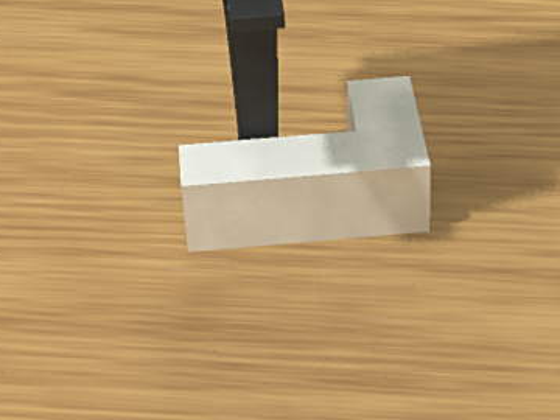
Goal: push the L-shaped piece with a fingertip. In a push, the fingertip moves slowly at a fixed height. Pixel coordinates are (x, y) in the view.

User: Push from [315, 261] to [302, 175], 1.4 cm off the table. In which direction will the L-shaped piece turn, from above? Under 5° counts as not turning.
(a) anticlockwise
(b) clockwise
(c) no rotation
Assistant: b
